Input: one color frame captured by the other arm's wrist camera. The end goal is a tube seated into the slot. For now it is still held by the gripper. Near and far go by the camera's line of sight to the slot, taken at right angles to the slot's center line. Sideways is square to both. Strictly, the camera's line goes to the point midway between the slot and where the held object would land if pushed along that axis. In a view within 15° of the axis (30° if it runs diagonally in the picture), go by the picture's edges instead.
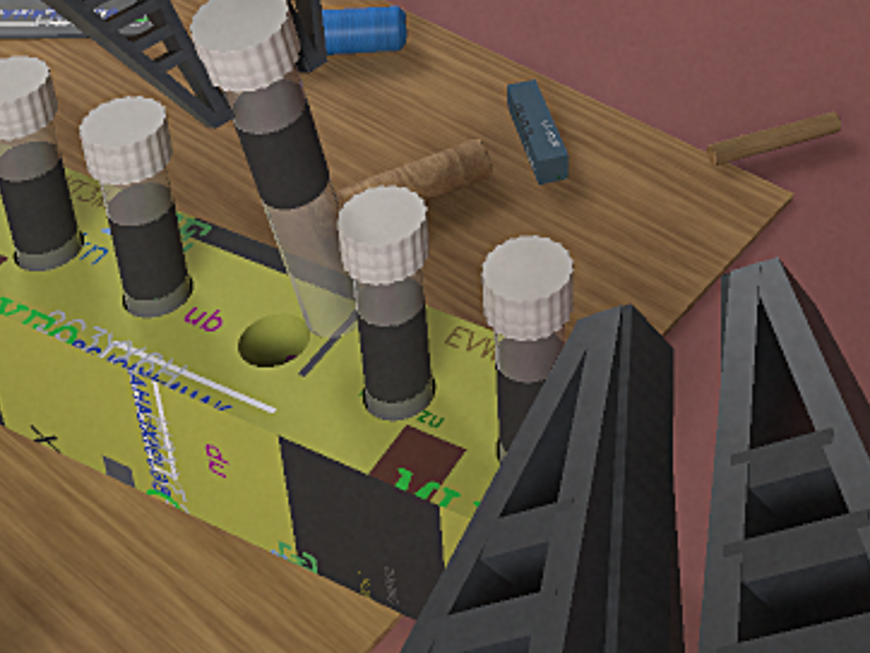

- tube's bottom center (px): (338,312)
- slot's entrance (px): (274,340)
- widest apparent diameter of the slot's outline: 75 px
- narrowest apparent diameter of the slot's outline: 51 px
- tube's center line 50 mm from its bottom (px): (284,153)
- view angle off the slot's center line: 44 degrees
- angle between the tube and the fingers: 37 degrees
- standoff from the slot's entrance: 9 mm
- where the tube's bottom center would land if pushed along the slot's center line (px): (341,344)
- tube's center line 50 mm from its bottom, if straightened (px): (314,122)
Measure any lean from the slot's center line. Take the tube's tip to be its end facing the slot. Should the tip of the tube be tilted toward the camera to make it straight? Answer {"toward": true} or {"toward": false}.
{"toward": true}
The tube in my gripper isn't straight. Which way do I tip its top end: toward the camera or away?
Away from the camera.
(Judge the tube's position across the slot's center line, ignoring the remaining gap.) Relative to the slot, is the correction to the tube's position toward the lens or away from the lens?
Away from the lens
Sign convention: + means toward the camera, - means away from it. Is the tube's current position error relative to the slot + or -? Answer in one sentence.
The error is +.
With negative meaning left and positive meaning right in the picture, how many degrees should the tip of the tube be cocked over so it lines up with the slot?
-7°
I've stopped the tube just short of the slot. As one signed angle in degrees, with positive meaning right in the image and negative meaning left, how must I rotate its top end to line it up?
7°
